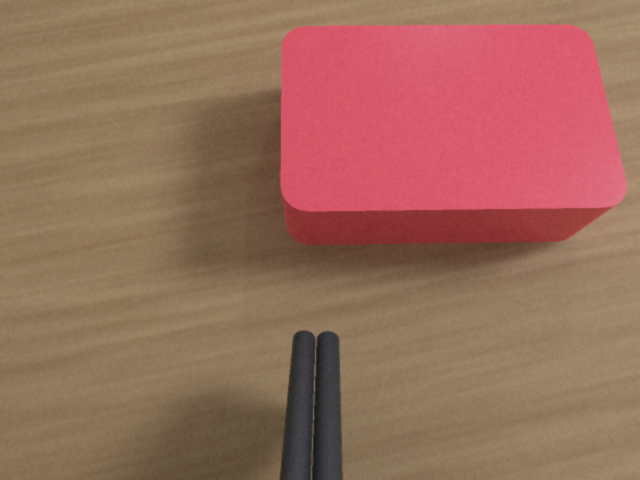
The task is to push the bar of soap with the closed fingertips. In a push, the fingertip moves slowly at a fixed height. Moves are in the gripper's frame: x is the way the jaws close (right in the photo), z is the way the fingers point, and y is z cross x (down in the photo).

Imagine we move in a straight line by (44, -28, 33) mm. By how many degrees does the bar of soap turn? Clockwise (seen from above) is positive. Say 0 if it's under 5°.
-19
